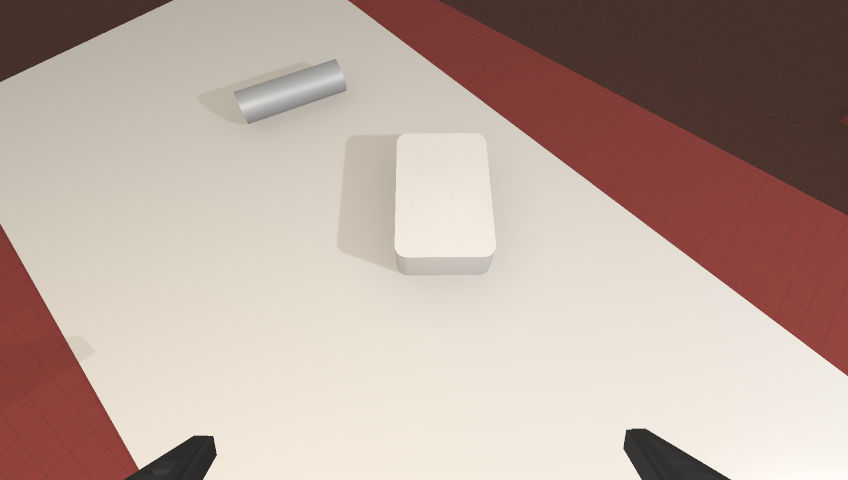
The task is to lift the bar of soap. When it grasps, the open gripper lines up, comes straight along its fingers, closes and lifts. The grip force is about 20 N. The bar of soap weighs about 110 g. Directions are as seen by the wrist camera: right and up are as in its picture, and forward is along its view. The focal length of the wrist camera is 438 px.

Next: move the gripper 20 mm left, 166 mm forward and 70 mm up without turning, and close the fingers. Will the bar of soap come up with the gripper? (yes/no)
no

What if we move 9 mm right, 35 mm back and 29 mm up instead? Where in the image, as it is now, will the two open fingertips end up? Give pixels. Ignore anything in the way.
(167, 362) and (778, 353)

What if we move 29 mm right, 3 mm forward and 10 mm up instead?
(340, 397) and (733, 391)

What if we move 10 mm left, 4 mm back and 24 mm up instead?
(162, 346) and (587, 340)

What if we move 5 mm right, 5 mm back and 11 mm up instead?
(226, 405) and (655, 398)
